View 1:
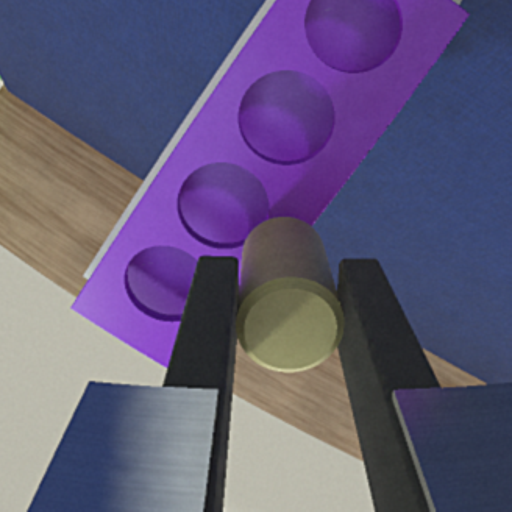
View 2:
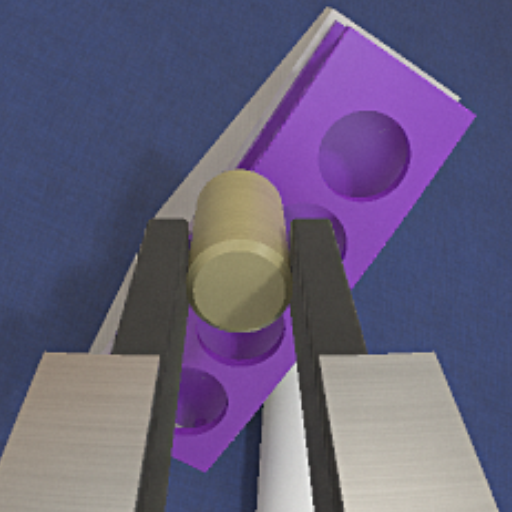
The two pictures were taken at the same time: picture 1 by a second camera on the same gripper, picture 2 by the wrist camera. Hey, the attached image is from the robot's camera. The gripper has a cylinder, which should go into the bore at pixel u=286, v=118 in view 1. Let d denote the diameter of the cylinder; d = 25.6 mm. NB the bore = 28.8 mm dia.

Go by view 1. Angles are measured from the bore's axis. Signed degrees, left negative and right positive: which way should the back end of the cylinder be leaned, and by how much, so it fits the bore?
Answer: -2°

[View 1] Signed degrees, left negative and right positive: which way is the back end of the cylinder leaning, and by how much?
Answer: +2°

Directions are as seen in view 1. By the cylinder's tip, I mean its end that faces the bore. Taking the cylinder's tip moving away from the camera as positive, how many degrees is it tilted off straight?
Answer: 4°

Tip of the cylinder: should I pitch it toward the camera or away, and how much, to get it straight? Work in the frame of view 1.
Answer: Toward, 4°

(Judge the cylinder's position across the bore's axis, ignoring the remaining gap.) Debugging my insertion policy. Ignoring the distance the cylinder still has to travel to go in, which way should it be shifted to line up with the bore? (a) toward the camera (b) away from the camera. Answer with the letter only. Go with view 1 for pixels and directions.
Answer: a

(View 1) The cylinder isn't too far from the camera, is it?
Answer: Yes, it is.

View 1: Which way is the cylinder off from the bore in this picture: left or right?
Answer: left

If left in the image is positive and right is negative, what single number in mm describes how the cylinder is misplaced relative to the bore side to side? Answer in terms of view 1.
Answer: +0.9 mm
